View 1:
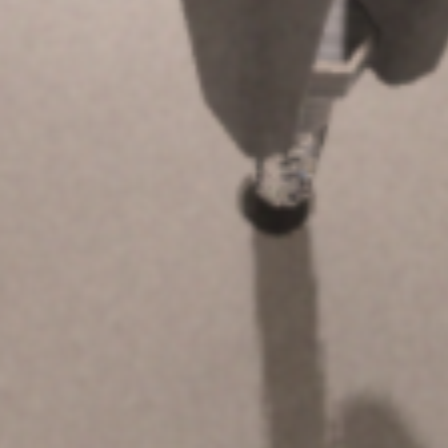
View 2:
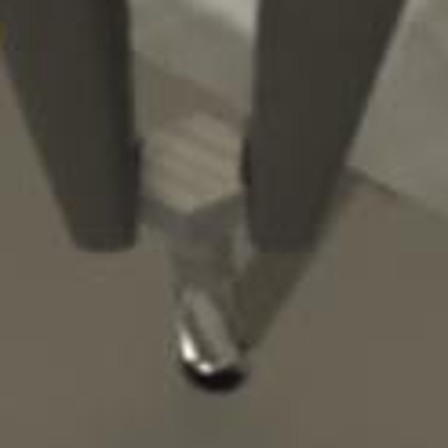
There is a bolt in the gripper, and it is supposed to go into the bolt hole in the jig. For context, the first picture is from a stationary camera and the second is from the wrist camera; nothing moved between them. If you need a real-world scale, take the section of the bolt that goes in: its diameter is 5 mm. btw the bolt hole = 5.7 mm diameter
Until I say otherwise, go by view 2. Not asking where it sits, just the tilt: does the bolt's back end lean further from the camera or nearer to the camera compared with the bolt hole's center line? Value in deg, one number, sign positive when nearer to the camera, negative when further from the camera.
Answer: -2.1
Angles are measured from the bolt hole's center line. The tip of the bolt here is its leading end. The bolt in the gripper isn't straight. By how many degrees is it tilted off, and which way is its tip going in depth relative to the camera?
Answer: 2.1°, tip toward the camera
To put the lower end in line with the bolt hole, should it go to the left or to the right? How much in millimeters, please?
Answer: right, 1 mm
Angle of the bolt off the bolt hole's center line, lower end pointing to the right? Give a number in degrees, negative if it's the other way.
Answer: 4.6
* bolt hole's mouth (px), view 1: (276, 201)
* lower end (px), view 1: (281, 180)
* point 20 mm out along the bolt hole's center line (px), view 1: (289, 65)
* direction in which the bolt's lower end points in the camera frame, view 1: [-0.05, 0.61, 0.79]
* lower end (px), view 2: (211, 347)
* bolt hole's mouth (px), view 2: (217, 361)
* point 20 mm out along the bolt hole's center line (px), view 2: (222, 208)
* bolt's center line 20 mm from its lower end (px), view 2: (193, 180)
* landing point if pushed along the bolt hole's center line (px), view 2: (211, 363)
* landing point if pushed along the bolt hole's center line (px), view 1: (279, 196)
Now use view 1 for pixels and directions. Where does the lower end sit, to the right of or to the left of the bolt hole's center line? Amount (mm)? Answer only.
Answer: 0 mm
